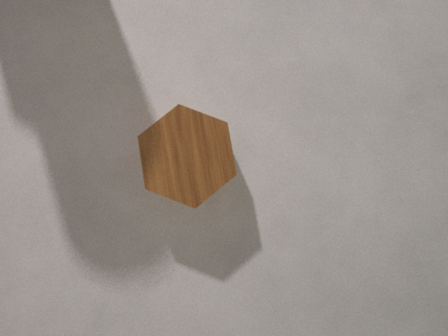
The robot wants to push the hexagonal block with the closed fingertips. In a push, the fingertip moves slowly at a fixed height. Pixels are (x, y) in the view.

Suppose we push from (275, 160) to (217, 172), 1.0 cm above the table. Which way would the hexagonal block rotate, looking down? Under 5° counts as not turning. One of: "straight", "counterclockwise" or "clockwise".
clockwise
